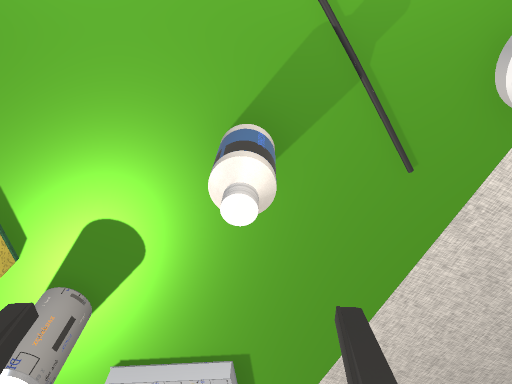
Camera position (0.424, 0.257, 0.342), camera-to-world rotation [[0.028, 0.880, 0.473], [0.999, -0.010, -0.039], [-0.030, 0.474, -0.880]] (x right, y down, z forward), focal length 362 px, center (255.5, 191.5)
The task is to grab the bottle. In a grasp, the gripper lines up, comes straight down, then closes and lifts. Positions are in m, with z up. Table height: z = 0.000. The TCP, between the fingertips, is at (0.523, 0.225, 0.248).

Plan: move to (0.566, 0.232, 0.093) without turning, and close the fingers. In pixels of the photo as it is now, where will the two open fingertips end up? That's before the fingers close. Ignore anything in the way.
(171, 200) and (308, 201)

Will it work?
Yes
